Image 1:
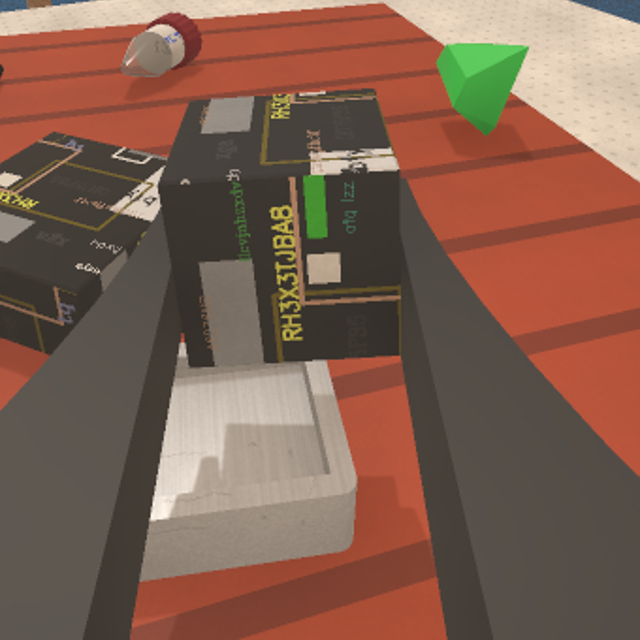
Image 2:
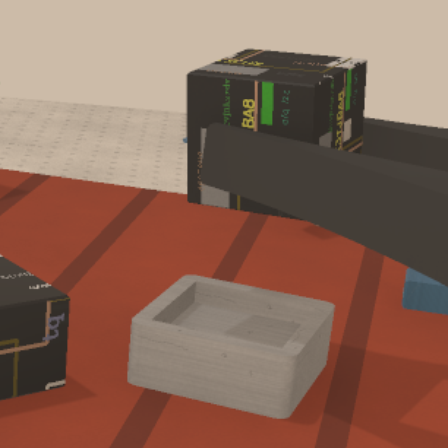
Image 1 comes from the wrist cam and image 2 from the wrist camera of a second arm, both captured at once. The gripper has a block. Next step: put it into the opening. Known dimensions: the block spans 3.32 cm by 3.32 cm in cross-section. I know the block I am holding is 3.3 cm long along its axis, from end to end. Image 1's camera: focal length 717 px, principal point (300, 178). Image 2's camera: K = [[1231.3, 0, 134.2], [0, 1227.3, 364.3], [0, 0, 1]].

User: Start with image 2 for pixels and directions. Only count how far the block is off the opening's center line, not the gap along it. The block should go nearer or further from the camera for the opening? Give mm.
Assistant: Nearer, 11 mm.
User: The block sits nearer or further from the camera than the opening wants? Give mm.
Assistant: Further, 11 mm.
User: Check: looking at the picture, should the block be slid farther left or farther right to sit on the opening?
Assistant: Farther left
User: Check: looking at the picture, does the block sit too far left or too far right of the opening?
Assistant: Too far right
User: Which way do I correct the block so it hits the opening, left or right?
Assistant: left
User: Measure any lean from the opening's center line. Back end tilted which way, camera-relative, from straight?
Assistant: Toward the camera.
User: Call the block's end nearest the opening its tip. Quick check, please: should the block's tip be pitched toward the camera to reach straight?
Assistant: Yes
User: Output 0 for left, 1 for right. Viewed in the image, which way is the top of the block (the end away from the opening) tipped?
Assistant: 0
